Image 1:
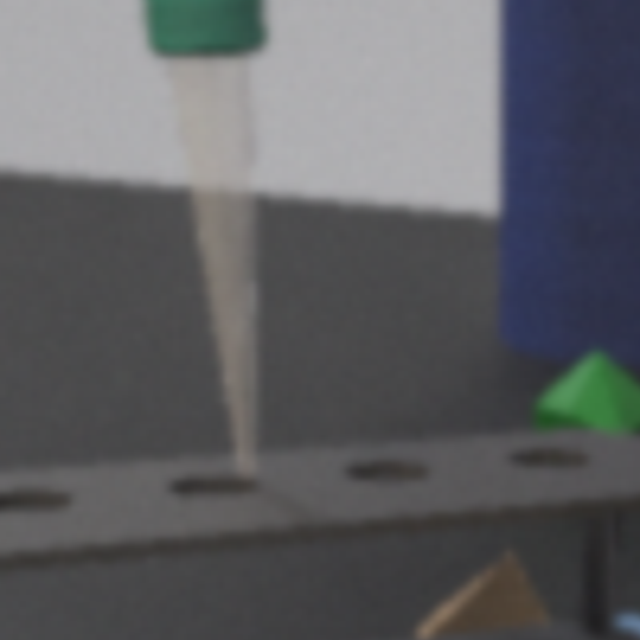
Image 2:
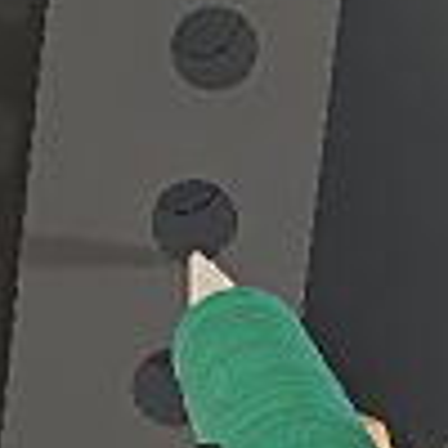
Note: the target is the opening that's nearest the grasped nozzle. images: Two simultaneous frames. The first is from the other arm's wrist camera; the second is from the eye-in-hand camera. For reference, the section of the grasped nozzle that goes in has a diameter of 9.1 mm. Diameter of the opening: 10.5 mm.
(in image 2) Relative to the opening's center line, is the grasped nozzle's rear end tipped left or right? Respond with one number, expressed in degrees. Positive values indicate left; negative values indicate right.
-1
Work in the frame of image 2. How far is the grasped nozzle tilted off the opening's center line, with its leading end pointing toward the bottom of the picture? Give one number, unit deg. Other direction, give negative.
3
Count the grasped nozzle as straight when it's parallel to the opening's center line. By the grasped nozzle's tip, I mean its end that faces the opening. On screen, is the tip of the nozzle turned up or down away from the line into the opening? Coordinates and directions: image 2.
down
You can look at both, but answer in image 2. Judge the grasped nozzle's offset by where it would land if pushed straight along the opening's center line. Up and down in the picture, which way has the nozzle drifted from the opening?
Down
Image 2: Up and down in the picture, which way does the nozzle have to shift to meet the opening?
Up
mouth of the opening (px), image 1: (213, 486)
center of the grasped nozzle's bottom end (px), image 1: (249, 476)
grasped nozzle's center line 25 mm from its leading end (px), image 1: (229, 265)
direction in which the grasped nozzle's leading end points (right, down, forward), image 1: [0.03, 0.94, 0.34]
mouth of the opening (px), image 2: (194, 221)
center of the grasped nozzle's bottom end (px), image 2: (197, 259)
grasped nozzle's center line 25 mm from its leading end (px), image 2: (216, 301)
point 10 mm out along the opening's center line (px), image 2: (199, 240)
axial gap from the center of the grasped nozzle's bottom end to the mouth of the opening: 0.5 mm
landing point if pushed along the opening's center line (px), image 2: (196, 258)
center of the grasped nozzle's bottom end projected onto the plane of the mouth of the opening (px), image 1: (249, 481)
